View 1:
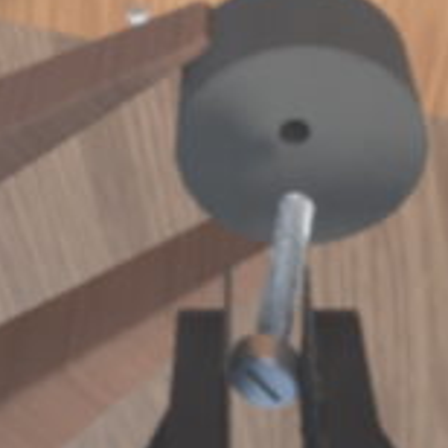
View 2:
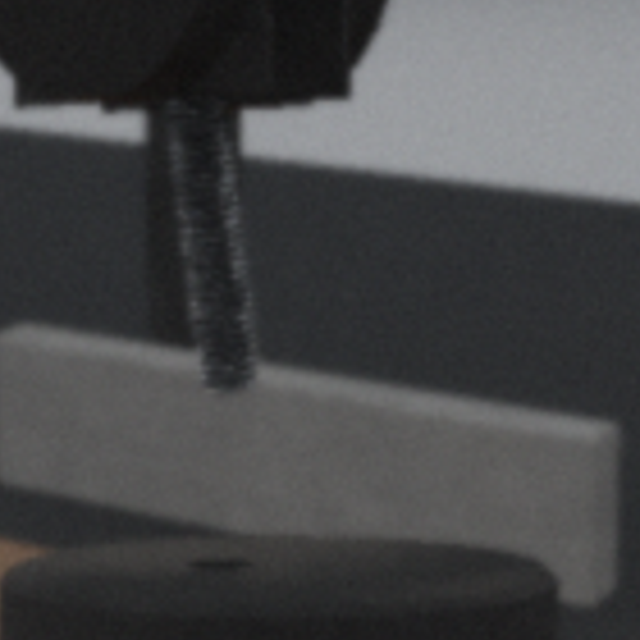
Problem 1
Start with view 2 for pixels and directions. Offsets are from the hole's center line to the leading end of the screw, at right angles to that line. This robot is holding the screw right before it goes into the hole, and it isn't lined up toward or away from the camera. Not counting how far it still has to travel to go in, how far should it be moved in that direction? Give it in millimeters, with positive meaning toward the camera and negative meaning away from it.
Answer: -1.0 mm
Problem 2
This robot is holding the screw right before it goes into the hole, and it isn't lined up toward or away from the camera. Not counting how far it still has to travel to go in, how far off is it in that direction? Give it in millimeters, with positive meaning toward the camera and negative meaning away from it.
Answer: +1.0 mm
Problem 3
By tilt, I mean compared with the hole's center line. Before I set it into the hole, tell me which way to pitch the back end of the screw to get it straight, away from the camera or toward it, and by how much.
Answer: Away from the camera by 10°
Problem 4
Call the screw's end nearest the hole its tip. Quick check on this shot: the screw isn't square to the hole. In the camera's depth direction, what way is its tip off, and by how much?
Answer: Away from the camera, 10°
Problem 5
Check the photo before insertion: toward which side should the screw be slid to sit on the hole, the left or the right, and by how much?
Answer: The left, 0.6 mm
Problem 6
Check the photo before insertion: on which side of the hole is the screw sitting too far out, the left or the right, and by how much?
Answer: The right, 0.6 mm
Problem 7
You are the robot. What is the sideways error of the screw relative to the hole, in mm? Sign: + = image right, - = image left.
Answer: +0.6 mm
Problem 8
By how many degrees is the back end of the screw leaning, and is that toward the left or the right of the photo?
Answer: 7°, toward the left.
